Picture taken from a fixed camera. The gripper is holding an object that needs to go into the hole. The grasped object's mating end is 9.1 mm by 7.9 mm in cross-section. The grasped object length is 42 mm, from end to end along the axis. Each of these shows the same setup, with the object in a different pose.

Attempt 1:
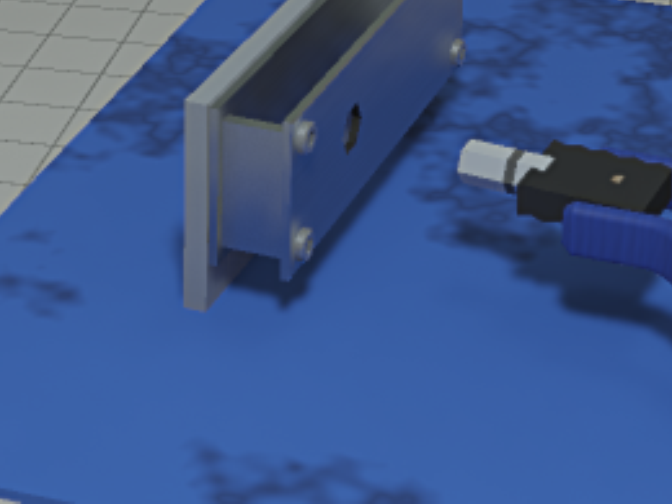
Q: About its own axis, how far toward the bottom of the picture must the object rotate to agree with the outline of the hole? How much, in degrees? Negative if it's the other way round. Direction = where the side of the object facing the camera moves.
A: -4

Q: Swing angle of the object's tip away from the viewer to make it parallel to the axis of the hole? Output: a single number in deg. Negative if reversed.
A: -6

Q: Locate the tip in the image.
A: x=466, y=160

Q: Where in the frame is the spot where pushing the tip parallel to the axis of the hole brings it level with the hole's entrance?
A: x=350, y=139

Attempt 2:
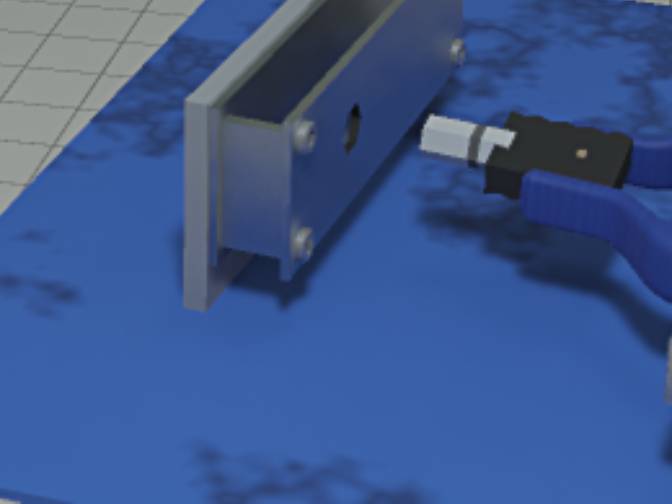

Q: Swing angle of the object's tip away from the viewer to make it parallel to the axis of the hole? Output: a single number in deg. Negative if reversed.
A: +2

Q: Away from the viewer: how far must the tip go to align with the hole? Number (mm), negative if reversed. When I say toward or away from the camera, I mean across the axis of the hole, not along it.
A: -2.4

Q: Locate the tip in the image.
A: x=426, y=136

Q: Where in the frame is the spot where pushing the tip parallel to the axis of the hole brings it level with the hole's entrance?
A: x=356, y=123

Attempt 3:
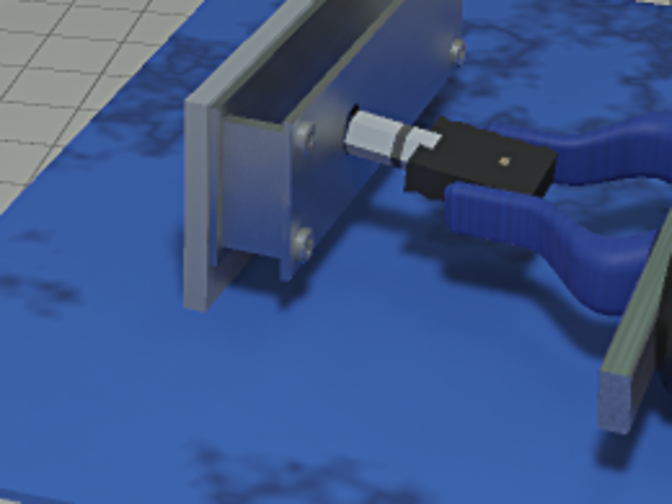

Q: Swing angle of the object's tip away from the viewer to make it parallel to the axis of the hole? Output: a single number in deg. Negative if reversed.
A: +1

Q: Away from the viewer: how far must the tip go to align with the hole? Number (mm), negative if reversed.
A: +1.3

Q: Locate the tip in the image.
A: x=353, y=131

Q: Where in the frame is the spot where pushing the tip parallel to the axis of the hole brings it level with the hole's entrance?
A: x=349, y=130
